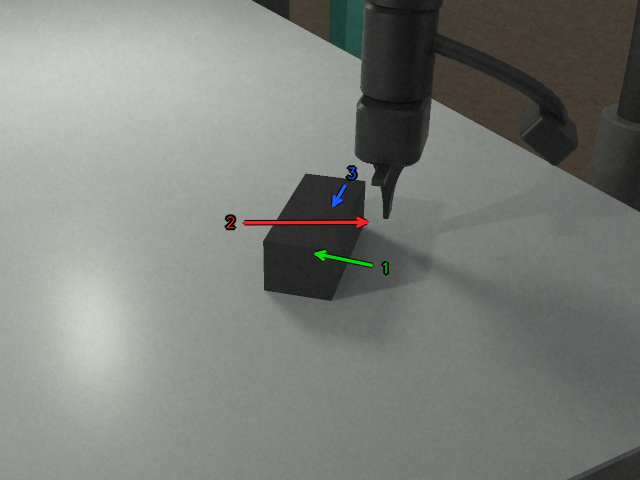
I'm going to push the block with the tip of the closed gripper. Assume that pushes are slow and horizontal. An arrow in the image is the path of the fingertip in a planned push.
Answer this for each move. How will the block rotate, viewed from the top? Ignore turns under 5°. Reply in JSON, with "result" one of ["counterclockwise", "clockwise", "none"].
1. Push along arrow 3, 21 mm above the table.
{"result": "none"}
